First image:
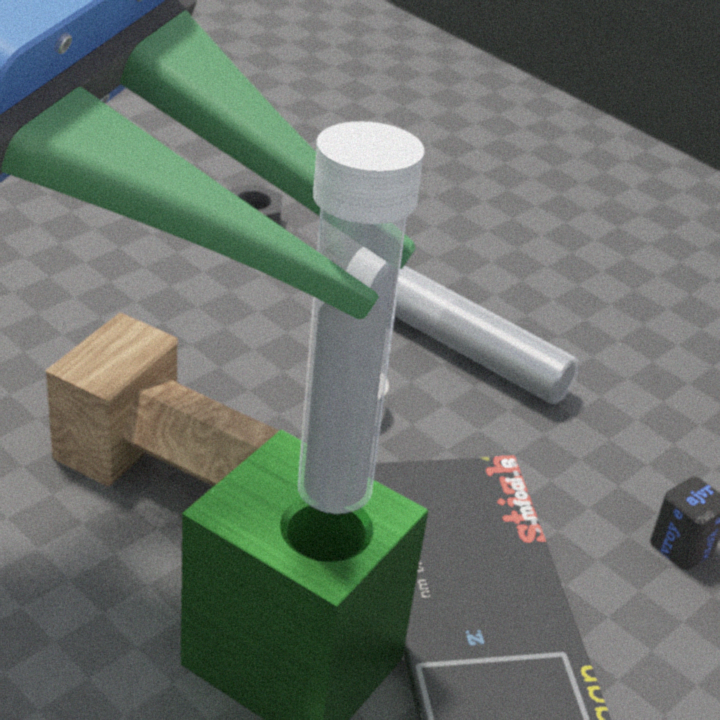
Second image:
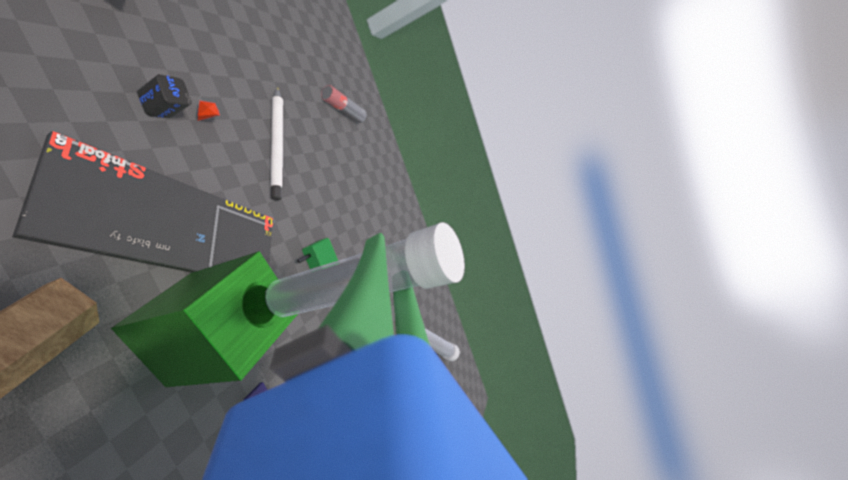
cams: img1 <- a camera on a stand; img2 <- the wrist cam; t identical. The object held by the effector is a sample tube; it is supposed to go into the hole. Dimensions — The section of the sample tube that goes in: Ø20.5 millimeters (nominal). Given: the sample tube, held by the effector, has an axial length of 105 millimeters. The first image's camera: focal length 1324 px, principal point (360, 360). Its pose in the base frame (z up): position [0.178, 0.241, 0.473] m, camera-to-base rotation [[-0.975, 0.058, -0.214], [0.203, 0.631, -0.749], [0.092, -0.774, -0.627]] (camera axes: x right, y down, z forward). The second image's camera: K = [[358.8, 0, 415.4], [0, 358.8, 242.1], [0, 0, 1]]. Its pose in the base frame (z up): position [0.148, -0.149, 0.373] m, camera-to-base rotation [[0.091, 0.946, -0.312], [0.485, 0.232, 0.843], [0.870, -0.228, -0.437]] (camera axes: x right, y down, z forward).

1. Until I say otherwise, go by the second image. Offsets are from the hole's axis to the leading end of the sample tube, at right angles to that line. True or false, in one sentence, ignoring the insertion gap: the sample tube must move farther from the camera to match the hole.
False, it must not move farther from the camera.

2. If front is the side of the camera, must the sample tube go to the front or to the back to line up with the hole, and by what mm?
To the front, 1 mm.

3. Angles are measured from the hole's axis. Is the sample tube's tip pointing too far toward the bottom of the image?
Yes

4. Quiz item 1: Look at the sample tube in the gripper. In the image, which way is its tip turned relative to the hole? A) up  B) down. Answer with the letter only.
B

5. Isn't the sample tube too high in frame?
Yes

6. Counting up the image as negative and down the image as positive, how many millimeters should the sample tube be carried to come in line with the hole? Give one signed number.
+1 mm

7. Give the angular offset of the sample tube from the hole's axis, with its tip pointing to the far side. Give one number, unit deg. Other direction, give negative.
3

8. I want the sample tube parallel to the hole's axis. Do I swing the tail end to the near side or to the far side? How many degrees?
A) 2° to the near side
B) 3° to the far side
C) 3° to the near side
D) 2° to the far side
B
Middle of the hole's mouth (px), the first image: (326, 527)
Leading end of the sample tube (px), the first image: (334, 490)
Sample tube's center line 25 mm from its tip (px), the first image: (342, 419)
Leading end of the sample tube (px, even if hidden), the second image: (281, 298)
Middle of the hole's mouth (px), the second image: (262, 304)
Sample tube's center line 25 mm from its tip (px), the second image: (313, 289)
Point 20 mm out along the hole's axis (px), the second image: (287, 298)
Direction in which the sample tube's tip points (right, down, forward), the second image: [-0.83, 0.25, 0.49]
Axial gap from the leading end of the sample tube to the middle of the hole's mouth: 15 mm
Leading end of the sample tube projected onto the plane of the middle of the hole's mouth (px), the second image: (263, 302)
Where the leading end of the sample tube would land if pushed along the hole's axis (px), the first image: (330, 527)
